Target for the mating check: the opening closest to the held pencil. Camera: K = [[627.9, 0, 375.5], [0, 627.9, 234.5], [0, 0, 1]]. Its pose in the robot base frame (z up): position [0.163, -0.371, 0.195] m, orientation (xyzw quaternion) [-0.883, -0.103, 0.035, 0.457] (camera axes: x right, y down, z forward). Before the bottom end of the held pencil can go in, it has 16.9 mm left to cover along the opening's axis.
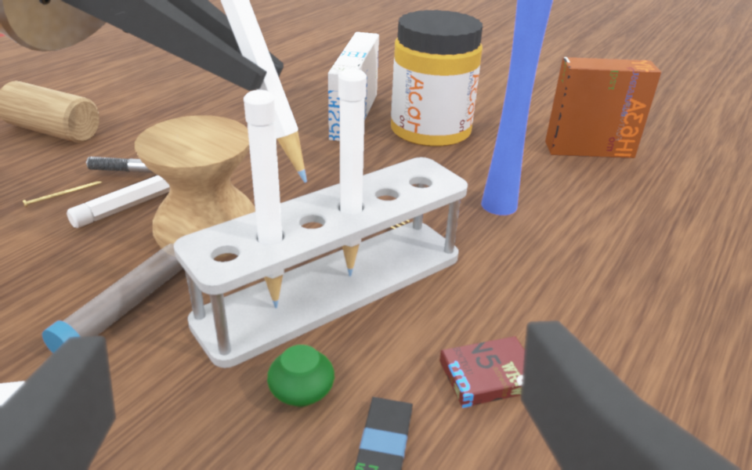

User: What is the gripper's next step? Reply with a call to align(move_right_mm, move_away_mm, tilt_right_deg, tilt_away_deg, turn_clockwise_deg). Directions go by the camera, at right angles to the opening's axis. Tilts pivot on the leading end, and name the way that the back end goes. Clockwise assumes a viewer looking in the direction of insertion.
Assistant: align(2.2, -4.1, 19, -19, 0)

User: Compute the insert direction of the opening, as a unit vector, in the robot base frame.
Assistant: [0.00, 0.00, -1.00]

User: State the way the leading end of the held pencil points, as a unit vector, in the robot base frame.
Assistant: [0.41, -0.20, -0.89]

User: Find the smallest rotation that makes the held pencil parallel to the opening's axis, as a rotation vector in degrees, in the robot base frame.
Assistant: [12, 24, 0]

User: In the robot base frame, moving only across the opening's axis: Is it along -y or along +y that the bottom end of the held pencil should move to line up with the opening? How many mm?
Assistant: 3.2 mm -y

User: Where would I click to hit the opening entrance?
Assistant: [312, 220]

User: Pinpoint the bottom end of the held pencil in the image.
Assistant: [305, 182]

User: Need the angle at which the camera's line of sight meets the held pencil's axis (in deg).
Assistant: 79

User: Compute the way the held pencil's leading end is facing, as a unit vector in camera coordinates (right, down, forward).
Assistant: [0.33, 0.90, 0.30]

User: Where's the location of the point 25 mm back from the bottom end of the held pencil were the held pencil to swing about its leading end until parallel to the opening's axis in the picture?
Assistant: [303, 127]

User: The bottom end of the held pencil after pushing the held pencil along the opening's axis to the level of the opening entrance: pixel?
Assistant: [306, 215]
